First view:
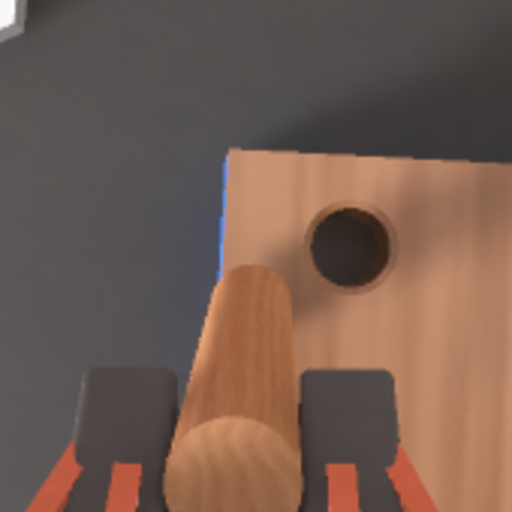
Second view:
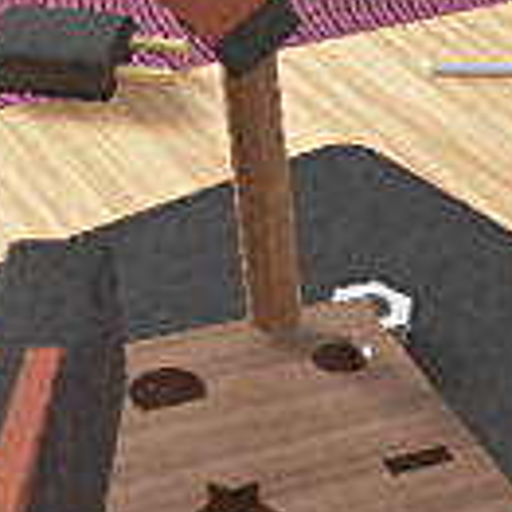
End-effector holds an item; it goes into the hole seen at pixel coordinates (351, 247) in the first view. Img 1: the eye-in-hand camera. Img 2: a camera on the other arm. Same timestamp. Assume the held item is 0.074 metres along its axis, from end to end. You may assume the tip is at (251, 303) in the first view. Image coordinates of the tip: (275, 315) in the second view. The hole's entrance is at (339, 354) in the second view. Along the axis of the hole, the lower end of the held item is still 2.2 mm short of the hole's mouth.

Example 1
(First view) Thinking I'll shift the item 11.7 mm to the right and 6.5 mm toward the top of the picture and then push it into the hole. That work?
No. Tilt the item's rear end 8.1° toward the top of the picture, pivoting on its tip. Then make that move, and slide it straight in.
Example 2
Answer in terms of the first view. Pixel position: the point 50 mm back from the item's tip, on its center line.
(241, 401)
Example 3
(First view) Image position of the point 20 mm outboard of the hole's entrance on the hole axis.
(359, 244)
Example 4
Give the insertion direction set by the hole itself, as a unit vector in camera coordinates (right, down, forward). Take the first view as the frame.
[0.02, 0.03, 1.00]
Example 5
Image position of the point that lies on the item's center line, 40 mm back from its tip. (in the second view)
(254, 119)
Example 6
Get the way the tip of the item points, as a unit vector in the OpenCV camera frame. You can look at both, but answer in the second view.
[0.06, 0.86, 0.50]
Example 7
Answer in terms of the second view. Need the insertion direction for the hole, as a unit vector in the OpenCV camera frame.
[-0.06, 0.90, 0.44]
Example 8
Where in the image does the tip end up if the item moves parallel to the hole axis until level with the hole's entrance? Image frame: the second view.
(274, 326)
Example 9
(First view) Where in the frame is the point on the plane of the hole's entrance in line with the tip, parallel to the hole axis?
(251, 303)
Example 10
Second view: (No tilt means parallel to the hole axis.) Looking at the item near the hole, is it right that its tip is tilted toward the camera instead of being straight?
No
